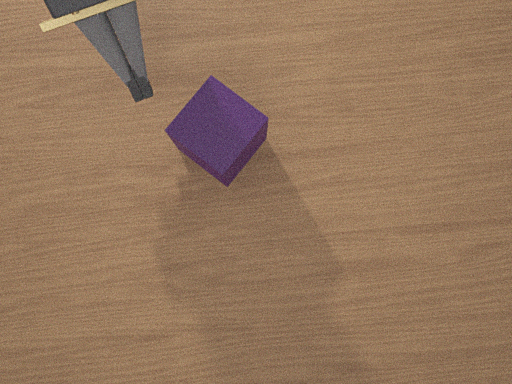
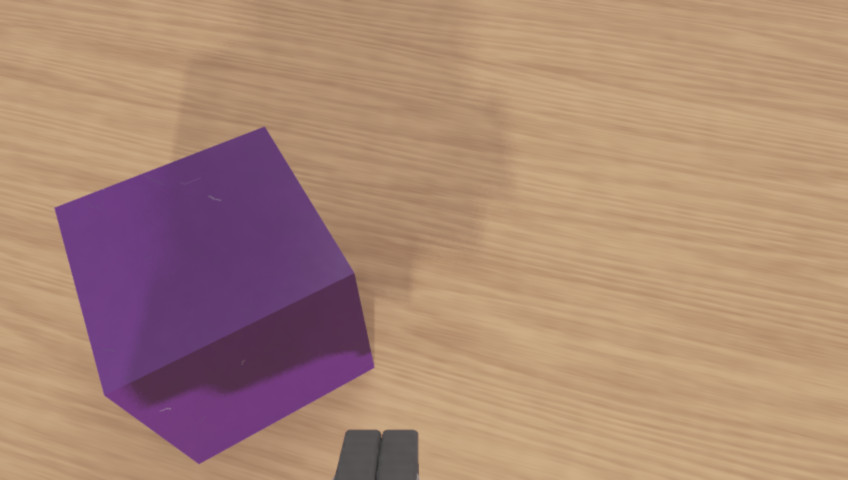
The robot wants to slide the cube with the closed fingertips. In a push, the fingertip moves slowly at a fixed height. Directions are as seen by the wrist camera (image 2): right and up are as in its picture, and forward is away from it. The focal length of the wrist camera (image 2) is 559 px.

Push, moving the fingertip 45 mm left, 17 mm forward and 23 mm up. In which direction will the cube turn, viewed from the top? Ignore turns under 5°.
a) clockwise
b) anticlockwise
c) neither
a

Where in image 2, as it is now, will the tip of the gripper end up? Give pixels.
(200, 341)

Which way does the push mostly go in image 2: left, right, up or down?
left

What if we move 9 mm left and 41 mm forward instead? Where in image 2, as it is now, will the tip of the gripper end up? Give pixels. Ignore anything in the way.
(360, 407)
